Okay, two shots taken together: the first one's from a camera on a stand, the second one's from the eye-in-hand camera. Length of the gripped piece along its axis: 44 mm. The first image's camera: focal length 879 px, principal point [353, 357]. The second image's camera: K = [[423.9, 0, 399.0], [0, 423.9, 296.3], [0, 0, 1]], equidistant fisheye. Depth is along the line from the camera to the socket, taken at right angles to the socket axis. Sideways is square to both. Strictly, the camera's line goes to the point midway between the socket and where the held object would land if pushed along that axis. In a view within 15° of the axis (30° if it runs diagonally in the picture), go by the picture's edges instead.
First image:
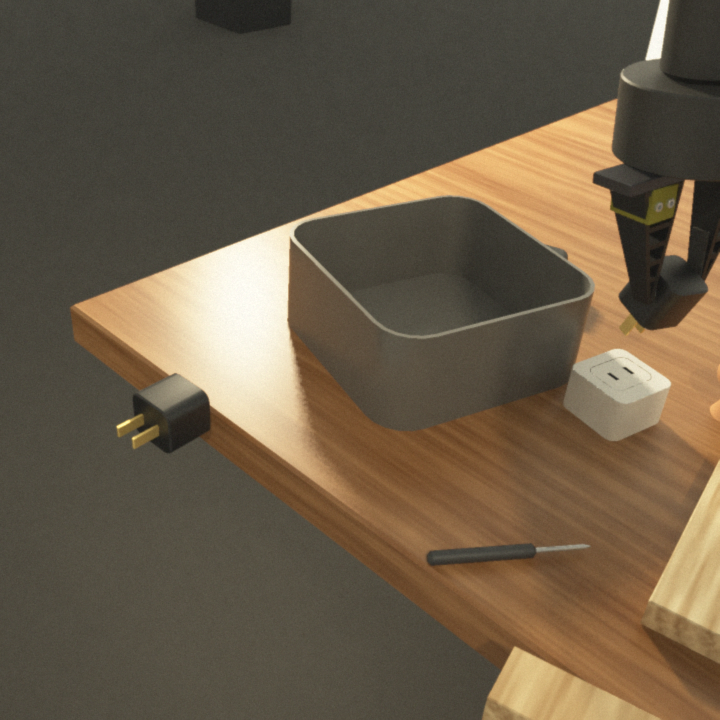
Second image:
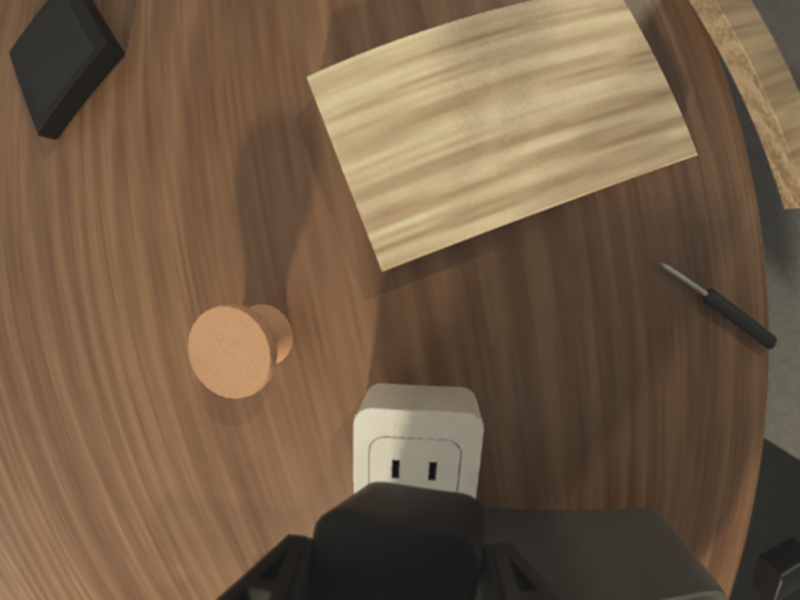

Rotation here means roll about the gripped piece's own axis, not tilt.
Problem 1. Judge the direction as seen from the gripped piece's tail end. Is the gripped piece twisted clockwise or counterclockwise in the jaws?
Clockwise
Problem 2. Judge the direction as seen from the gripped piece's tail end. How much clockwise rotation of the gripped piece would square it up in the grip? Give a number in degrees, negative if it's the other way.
-5
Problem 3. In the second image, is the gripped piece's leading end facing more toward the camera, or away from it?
Away
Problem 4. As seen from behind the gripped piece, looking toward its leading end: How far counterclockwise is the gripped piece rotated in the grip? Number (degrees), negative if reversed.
-5
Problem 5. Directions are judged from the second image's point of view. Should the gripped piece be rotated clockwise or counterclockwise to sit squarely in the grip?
Counterclockwise
